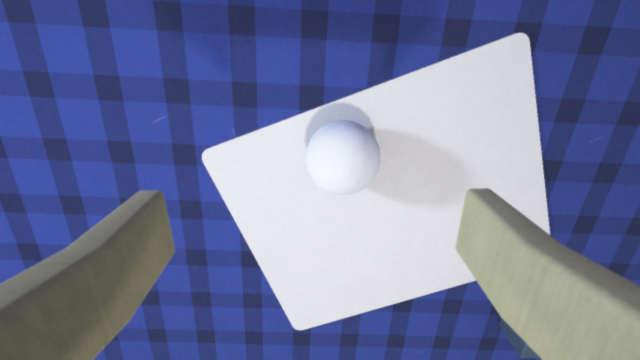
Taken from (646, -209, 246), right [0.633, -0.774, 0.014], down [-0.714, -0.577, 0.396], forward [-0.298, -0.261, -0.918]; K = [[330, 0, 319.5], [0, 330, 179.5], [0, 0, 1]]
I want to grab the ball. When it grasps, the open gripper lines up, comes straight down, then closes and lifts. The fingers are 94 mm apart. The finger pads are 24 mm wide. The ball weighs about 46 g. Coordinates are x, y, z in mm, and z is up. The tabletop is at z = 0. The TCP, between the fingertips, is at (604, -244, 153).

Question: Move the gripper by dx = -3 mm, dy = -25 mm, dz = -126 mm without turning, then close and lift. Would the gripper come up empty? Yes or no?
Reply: No

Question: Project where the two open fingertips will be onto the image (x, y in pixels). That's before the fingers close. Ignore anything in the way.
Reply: (273, 152) and (408, 151)
